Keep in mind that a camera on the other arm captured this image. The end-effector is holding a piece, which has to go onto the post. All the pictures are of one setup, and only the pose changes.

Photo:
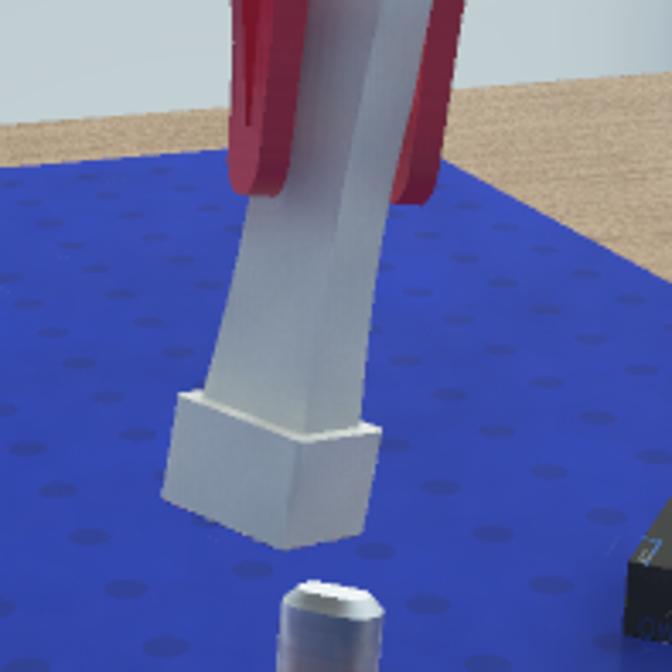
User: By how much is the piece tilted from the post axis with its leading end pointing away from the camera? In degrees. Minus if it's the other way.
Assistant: 4
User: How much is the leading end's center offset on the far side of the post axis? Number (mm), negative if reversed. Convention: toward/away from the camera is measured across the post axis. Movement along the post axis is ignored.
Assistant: -8.0
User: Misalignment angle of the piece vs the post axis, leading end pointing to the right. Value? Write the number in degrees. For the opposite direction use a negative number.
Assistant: -5
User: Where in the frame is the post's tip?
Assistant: (334, 590)
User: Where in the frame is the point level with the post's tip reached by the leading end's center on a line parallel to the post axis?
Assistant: (254, 599)

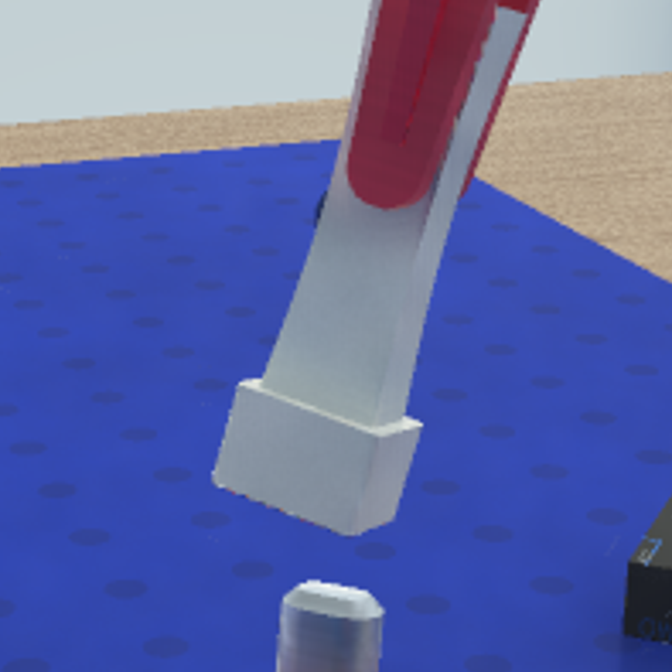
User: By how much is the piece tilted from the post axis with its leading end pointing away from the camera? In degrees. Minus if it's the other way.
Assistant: 2
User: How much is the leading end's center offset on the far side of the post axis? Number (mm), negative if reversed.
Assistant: 5.1
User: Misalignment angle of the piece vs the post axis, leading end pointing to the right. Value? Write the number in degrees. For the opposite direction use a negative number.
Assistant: -11
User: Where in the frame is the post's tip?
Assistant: (334, 590)
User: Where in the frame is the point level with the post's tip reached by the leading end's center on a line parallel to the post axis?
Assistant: (295, 577)

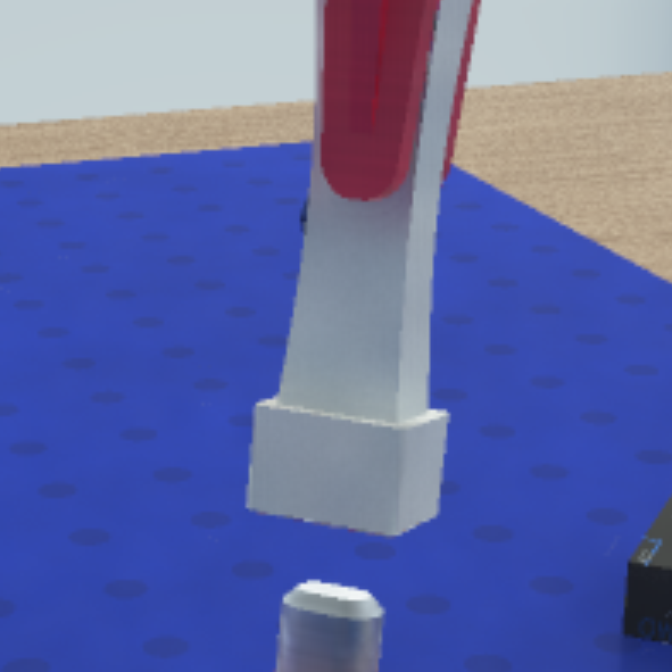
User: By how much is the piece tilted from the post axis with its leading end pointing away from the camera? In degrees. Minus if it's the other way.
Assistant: 0
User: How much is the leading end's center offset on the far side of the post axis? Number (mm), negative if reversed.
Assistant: 0.0
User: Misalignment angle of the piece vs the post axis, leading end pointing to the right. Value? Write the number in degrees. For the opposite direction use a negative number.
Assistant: 0
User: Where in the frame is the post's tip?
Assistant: (334, 590)
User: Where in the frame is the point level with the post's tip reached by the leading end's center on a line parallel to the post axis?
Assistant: (334, 590)

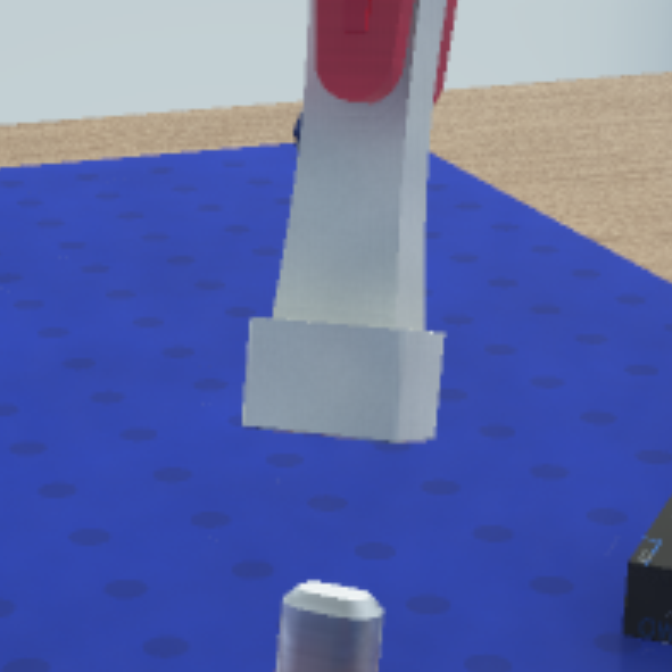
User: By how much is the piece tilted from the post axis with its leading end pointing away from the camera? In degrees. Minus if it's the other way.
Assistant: -7
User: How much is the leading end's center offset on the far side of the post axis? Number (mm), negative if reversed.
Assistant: -2.4
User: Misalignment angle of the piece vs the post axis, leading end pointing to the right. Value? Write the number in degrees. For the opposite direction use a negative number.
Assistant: 1
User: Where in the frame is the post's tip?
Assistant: (334, 590)
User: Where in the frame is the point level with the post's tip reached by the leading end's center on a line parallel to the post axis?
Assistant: (322, 594)

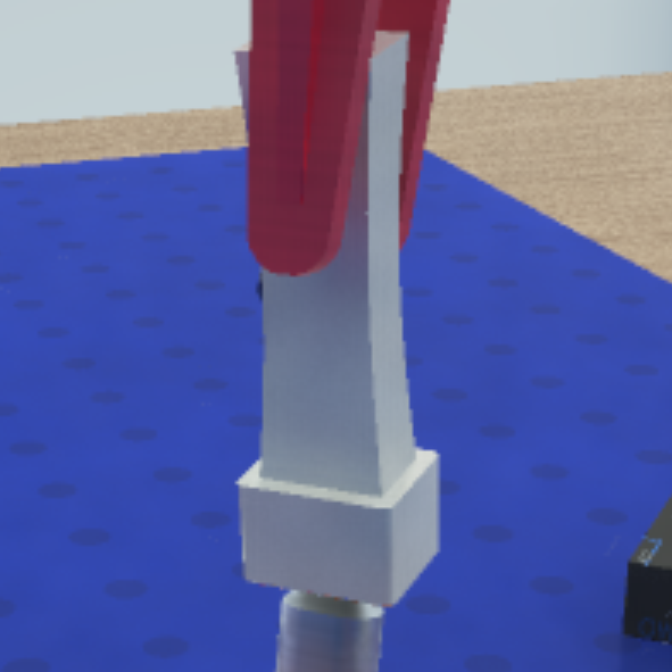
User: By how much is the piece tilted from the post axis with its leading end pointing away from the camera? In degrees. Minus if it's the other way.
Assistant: 15
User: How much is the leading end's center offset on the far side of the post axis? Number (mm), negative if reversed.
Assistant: -5.0
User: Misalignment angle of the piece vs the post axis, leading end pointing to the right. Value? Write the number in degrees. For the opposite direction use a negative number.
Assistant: 7
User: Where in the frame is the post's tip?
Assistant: (334, 590)
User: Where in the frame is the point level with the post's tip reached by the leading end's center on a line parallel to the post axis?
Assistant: (338, 601)

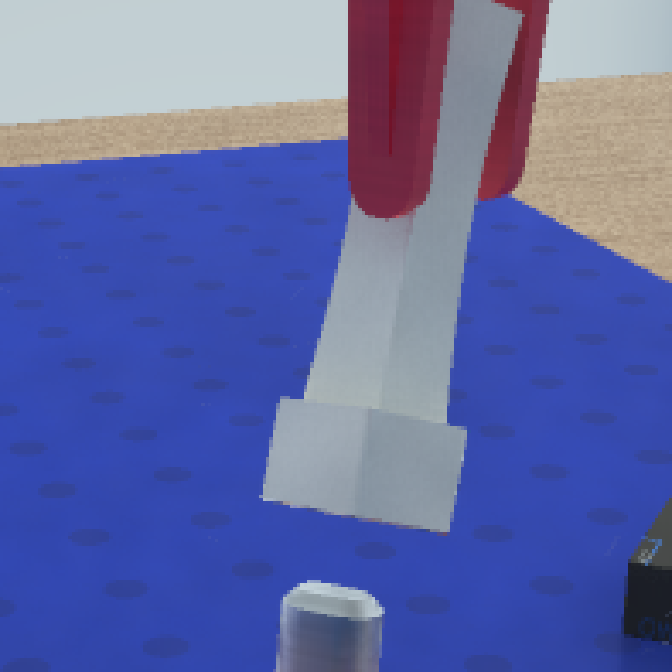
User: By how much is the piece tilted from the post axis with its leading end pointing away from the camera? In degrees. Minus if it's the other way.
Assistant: -12
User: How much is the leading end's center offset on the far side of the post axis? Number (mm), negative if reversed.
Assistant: 2.2
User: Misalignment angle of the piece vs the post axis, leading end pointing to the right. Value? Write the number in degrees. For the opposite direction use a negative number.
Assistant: -5
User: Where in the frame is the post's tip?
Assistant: (334, 590)
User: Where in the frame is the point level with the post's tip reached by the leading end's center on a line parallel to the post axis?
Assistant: (346, 587)

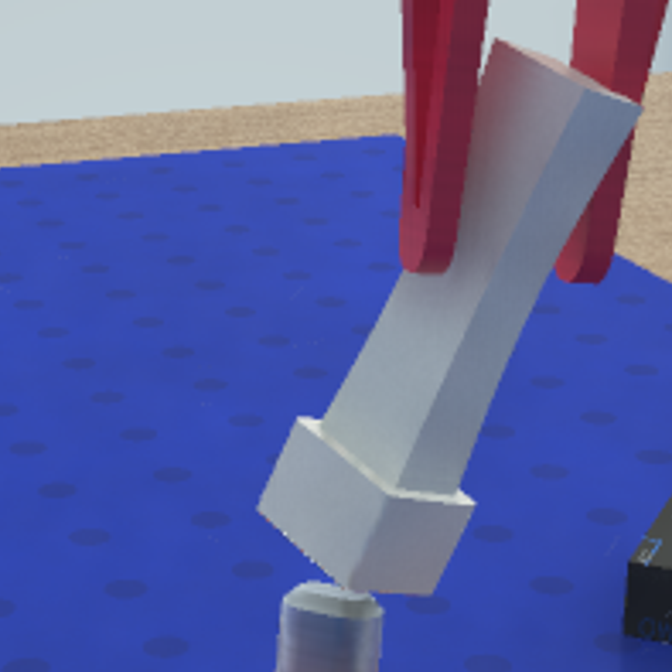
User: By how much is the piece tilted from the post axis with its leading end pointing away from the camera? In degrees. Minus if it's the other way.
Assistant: 7
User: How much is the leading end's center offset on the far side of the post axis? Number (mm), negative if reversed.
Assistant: 1.8
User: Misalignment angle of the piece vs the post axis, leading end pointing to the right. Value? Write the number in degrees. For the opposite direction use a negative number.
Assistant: -18
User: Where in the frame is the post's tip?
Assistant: (334, 590)
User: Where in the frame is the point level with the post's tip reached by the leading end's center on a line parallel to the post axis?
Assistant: (339, 587)

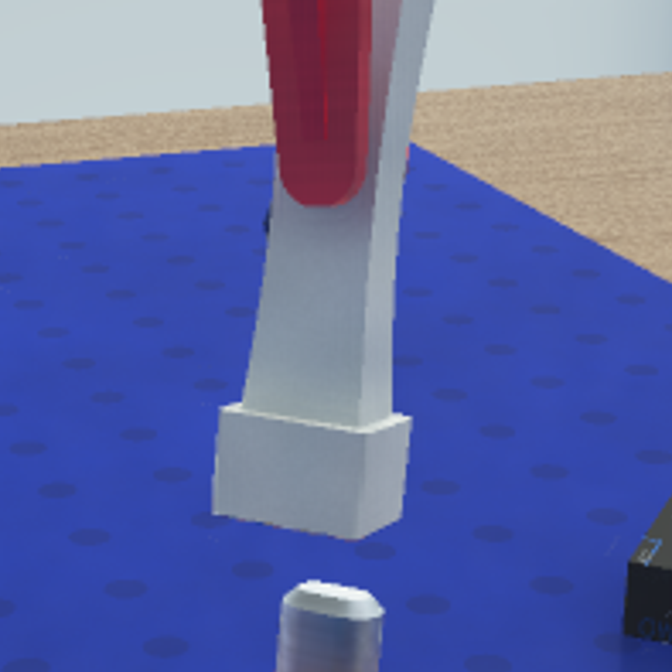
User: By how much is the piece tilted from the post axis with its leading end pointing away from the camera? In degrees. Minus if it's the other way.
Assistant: 0
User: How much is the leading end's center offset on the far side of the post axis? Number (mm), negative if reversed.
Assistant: 1.9
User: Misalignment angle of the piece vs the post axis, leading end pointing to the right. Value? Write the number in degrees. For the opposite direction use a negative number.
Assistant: 0
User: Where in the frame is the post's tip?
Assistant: (334, 590)
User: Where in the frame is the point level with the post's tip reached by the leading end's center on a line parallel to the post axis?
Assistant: (300, 583)
